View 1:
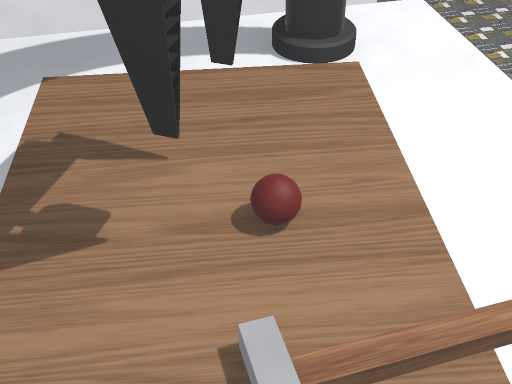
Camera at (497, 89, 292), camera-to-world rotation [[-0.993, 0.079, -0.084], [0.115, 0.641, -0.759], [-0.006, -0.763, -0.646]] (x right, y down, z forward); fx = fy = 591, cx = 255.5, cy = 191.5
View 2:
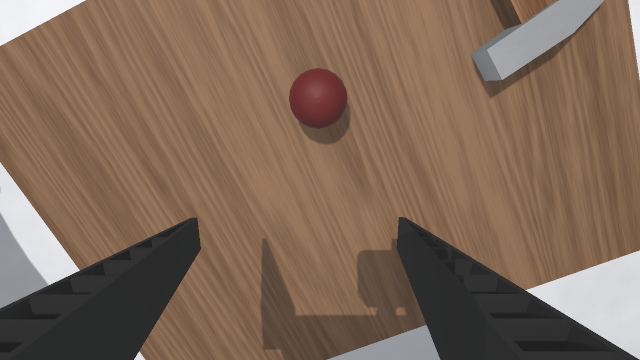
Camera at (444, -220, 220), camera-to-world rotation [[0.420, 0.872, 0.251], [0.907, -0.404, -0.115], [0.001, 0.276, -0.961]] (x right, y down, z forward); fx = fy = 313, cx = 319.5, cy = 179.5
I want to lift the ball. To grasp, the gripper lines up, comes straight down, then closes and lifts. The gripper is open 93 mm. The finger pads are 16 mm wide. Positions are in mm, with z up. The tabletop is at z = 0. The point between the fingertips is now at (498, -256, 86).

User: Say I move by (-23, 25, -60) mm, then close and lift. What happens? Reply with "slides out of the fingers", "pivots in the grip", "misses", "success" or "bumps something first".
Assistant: misses
